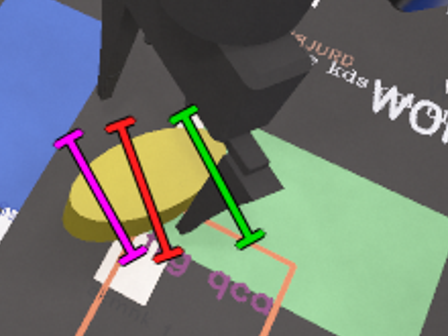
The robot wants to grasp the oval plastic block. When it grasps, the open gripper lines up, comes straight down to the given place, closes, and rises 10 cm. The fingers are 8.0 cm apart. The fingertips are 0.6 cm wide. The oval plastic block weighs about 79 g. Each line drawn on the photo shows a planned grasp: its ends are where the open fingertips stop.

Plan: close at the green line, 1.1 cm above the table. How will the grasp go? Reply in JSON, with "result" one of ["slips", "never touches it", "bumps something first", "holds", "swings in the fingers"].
{"result": "slips"}
